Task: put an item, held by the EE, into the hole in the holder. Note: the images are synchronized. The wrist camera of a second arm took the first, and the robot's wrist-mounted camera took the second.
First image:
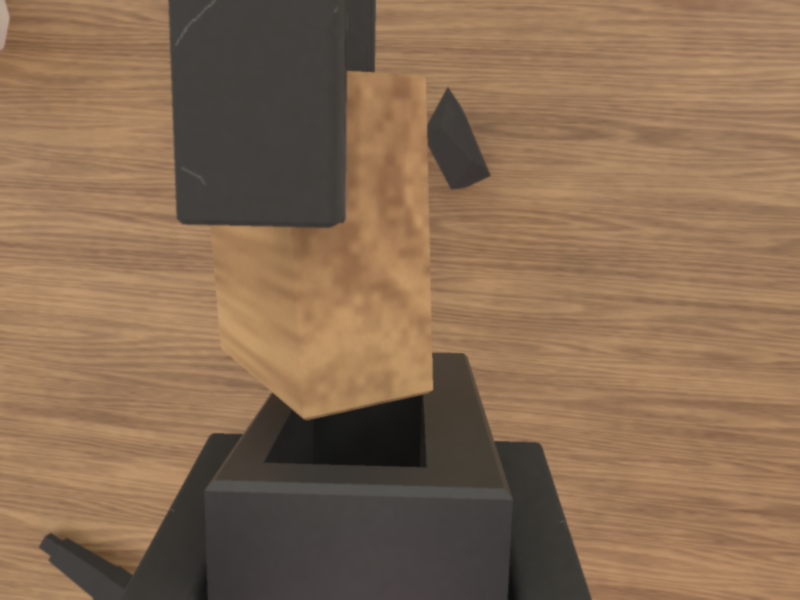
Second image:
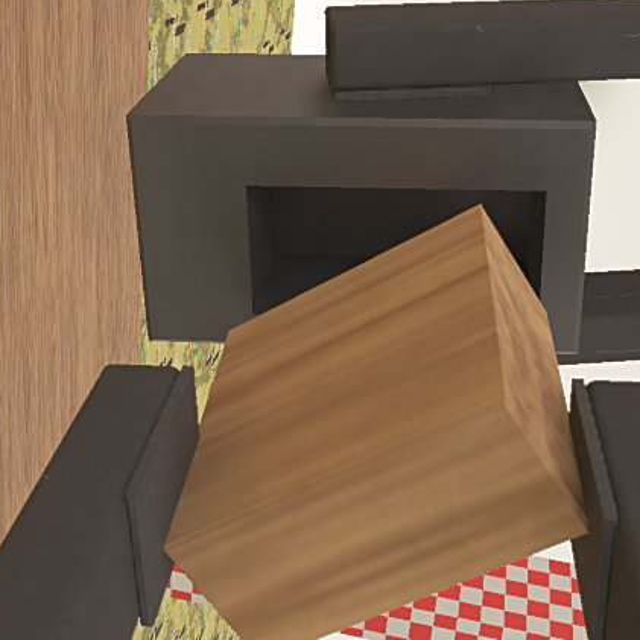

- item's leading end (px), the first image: [313, 369]
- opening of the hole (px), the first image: [358, 408]
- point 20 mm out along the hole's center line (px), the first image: [359, 293]
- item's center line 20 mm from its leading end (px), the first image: [307, 253]
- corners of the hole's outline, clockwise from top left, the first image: [313, 370], [422, 372], [426, 467], [263, 462]
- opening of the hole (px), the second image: [394, 255]
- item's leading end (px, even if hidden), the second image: [385, 319]
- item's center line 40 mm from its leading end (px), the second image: [374, 505]
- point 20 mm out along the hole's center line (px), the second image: [388, 318]
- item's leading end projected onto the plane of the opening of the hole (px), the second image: [387, 299]
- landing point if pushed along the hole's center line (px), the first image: [314, 405]
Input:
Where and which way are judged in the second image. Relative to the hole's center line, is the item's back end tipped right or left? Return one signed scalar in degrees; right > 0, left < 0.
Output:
1
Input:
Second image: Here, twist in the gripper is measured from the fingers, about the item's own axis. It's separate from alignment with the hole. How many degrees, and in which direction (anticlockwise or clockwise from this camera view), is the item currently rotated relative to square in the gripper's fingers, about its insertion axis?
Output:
30°, anticlockwise
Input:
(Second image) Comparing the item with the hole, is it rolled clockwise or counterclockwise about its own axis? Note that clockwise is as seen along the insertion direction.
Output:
counterclockwise
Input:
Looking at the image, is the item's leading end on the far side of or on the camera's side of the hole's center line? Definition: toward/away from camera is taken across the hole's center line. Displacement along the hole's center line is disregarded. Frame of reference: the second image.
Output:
far side
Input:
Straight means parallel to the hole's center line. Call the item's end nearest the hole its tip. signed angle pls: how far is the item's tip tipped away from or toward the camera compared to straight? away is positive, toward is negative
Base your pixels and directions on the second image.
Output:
-3°
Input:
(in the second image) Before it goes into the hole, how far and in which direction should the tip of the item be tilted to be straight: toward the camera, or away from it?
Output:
3° away from the camera
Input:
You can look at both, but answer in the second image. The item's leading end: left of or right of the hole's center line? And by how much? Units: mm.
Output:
left, 0.4 mm
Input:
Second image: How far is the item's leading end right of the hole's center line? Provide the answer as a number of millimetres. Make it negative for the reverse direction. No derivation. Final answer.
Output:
-0.4
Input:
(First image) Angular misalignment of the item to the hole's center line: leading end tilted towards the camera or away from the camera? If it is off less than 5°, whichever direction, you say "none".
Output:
none
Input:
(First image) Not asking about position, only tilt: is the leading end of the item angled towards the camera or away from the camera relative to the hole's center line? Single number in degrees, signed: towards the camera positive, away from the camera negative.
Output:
-1
